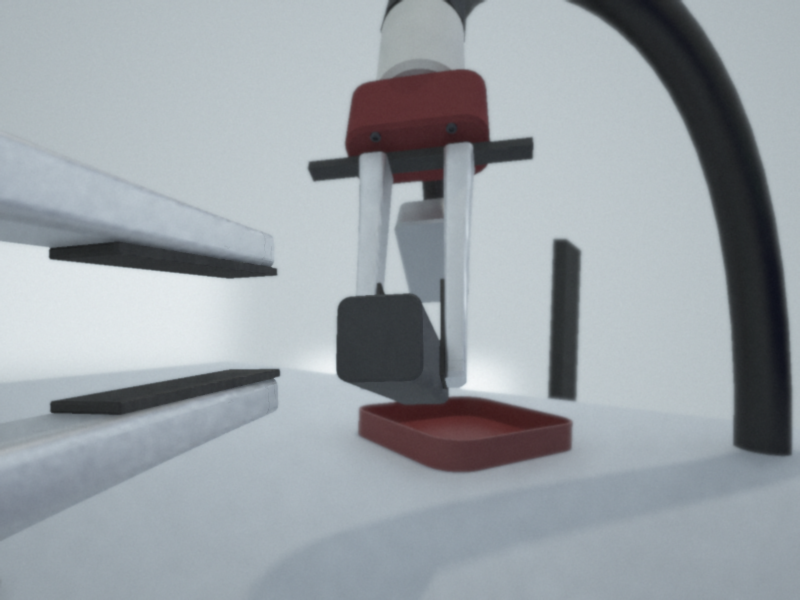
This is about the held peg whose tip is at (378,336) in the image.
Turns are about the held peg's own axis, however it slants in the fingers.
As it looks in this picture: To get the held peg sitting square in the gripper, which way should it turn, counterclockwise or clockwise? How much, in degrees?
0 degrees
